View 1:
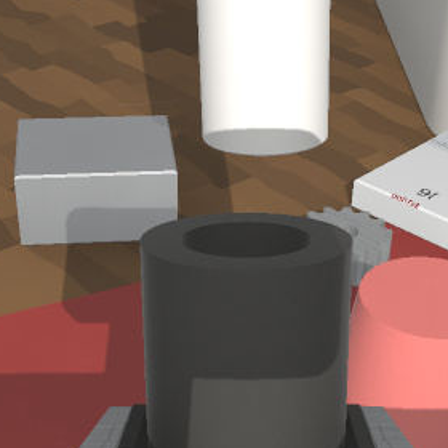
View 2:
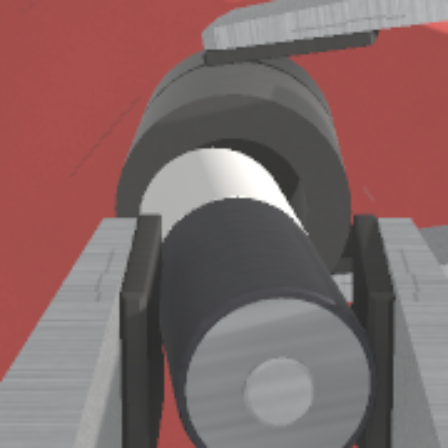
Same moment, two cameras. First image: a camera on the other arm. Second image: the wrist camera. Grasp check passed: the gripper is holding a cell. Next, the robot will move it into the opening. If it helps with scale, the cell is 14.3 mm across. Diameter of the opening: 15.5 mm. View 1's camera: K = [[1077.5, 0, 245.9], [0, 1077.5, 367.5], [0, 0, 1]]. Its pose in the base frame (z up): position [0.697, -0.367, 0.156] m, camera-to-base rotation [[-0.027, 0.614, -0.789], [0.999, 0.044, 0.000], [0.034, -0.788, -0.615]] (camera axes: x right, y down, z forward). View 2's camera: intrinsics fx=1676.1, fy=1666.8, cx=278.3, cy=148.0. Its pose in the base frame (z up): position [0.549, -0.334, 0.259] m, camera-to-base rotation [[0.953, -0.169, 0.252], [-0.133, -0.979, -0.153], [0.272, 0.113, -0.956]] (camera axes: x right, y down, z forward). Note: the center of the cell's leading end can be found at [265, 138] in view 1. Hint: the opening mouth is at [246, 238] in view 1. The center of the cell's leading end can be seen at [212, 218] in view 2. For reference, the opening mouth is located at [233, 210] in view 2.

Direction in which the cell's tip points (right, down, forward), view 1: [0.02, 0.87, 0.49]
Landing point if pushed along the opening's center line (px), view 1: [264, 235]
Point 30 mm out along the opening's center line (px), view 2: [228, 288]

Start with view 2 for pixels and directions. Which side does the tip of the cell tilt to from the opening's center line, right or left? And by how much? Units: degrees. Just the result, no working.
Left, 7 degrees

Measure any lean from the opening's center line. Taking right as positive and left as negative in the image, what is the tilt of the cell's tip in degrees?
-7°

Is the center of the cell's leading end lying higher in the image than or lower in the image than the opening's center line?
Higher
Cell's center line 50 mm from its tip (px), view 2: [278, 387]
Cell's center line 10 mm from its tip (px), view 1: [264, 49]
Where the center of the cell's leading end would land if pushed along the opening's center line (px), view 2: [215, 192]

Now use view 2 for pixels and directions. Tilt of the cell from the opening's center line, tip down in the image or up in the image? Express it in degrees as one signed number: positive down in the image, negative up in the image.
0
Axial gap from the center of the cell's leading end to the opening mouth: 11 mm
